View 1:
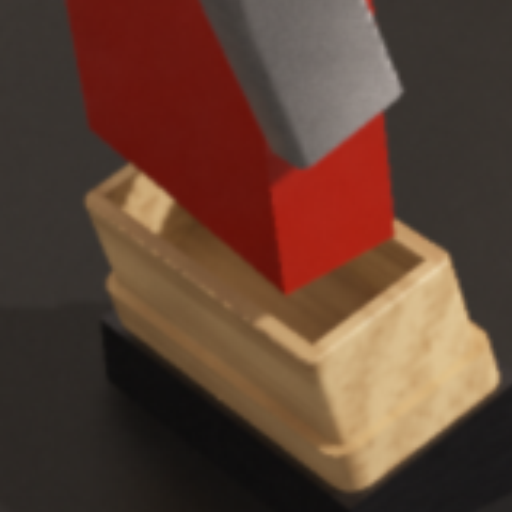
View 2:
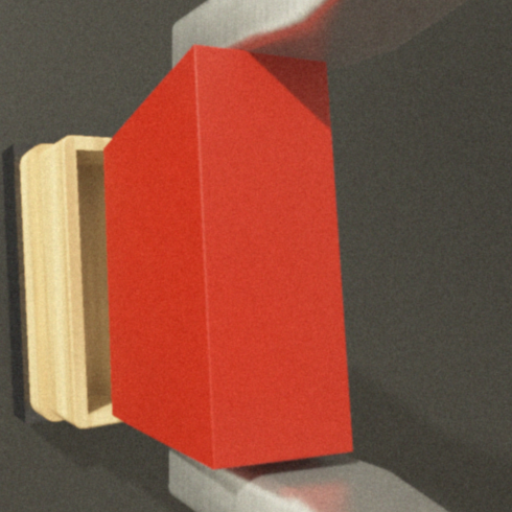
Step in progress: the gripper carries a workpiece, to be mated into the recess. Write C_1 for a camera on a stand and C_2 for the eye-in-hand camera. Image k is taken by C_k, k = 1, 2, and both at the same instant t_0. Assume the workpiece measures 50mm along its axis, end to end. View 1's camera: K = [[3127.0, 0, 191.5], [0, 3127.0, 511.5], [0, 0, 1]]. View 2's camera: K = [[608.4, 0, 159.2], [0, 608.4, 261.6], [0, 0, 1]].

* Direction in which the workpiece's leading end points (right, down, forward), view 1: [0.12, 0.70, 0.70]
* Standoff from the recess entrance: 10.5 mm
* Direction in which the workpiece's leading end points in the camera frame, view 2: [-0.33, 0.10, 0.94]
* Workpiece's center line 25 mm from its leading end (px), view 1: (219, 52)
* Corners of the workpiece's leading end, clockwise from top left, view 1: (89, 129), (194, 75), (395, 236), (285, 296)
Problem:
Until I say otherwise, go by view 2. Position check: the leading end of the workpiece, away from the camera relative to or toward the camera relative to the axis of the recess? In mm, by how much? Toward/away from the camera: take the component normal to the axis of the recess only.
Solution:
Away, 0.9 mm
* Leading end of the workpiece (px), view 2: (154, 278)
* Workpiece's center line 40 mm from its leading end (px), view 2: (240, 258)
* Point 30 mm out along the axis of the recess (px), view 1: (208, 83)
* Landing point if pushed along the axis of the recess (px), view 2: (133, 278)
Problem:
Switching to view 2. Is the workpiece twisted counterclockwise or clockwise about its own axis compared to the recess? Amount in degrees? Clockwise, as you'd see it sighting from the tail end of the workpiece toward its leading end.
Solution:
Clockwise, 2°
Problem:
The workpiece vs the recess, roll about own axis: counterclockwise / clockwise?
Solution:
Clockwise
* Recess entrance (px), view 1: (259, 226)
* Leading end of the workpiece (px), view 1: (237, 181)
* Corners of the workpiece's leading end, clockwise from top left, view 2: (103, 148), (194, 153), (205, 406), (111, 415)
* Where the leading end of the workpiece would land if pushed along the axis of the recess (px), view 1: (255, 229)
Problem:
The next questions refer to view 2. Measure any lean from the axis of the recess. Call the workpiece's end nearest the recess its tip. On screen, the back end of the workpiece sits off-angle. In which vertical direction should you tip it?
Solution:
Down
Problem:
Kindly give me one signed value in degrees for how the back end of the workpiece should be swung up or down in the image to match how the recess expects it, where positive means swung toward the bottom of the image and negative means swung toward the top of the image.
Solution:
+4°
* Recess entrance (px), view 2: (130, 278)
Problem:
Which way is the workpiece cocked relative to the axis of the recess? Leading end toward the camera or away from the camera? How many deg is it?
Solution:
Away, 8°
